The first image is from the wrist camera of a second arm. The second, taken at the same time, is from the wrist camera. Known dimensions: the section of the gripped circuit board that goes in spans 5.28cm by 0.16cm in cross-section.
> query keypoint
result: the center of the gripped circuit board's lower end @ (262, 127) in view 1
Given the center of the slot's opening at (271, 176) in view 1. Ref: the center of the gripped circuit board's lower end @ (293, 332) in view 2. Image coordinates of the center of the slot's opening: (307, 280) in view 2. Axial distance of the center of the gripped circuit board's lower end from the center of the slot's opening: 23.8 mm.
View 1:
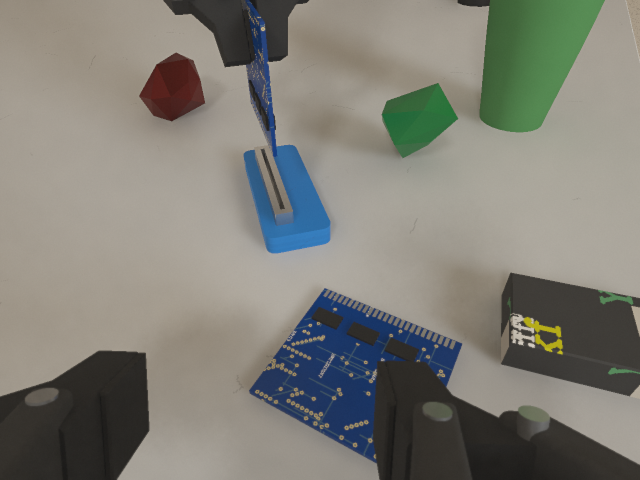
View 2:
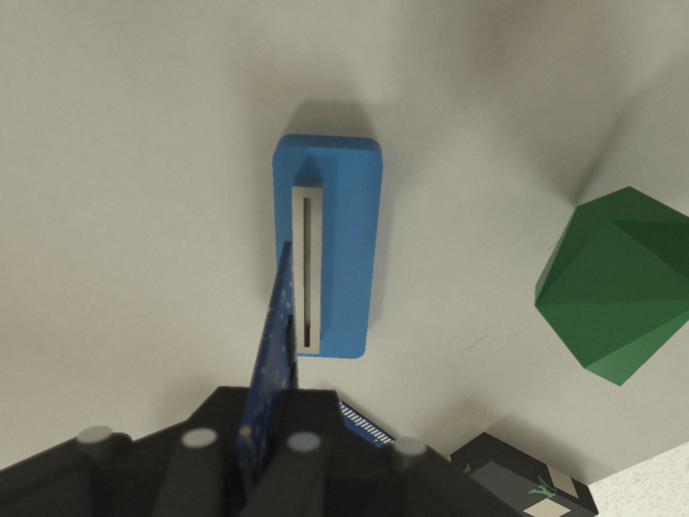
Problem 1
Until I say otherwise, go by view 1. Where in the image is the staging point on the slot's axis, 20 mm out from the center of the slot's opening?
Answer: (267, 137)
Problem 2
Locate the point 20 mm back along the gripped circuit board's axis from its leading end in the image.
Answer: (257, 81)
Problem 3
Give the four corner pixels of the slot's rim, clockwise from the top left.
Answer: (260, 149), (264, 148), (284, 208), (280, 209)
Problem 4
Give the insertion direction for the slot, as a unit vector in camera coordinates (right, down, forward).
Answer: [0.02, 0.75, 0.66]
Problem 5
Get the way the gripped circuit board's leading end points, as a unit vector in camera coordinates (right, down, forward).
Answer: [0.02, 0.75, 0.66]
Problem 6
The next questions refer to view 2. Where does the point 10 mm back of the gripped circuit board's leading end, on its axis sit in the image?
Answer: (288, 362)
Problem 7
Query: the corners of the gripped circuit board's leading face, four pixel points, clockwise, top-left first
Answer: (284, 243), (292, 243), (299, 401), (294, 401)
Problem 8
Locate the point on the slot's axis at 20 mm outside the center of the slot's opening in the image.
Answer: (300, 328)
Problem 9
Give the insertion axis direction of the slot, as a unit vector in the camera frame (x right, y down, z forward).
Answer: [0.03, -0.57, 0.82]
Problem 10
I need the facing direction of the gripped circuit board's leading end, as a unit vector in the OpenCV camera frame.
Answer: [0.03, -0.57, 0.82]
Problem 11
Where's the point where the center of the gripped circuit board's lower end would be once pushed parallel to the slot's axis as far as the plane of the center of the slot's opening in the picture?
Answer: (302, 274)
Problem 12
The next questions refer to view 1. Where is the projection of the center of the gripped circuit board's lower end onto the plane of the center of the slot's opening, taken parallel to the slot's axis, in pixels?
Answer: (268, 174)
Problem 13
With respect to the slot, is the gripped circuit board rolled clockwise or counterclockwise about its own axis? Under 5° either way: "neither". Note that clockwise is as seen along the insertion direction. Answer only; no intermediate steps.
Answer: neither
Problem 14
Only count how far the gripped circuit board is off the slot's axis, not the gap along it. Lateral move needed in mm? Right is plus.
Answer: 2 mm
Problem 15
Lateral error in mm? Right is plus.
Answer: -2 mm
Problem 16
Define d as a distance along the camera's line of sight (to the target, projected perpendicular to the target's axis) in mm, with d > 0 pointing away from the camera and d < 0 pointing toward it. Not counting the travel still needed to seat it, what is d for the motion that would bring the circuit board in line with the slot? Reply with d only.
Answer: -2
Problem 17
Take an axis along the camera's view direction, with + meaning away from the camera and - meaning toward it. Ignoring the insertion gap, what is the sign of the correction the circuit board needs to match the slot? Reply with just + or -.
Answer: -
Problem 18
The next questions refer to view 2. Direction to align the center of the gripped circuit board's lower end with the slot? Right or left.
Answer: right
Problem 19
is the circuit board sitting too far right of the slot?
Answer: no
